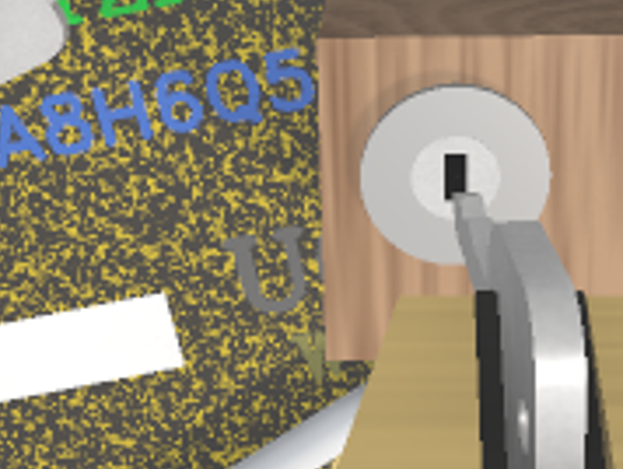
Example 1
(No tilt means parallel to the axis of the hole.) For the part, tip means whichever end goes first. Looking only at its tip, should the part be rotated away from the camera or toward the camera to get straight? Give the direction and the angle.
Toward the camera, 4°
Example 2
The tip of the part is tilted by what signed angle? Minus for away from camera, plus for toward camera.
-4°
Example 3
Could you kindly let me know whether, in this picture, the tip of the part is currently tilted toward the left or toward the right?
The tip is tilted toward the left.
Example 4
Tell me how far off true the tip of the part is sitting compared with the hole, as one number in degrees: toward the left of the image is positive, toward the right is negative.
4°
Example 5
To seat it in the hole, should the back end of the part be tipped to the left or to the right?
left
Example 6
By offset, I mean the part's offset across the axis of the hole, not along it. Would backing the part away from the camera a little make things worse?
No
